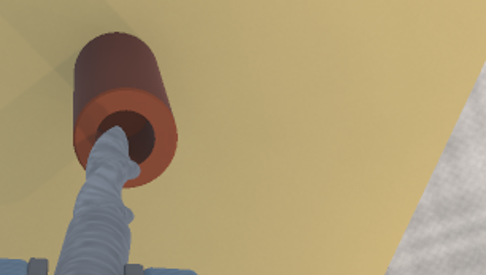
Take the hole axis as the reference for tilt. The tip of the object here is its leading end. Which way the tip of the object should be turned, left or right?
It should be turned to the left.

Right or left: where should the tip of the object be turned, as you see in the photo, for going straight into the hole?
left

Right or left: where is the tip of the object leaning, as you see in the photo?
right

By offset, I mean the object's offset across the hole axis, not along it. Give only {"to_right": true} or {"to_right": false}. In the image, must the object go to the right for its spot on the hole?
{"to_right": true}

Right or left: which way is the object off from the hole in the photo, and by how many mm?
Left, 1.5 mm

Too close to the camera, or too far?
Too far.
